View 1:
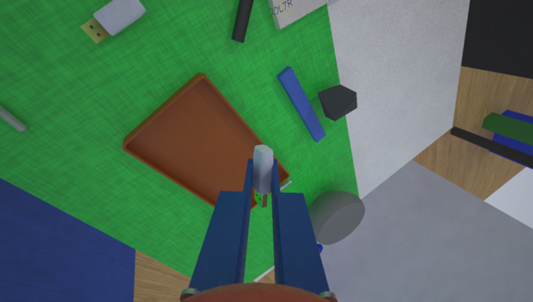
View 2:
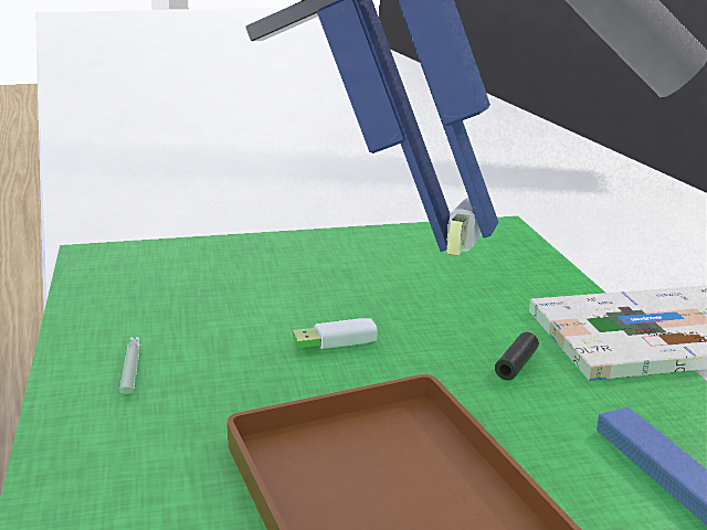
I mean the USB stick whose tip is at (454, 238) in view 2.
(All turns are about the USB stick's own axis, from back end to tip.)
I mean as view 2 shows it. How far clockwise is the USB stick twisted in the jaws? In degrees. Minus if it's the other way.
27
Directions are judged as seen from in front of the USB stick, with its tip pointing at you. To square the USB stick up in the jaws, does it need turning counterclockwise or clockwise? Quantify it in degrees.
counterclockwise, 27 deg
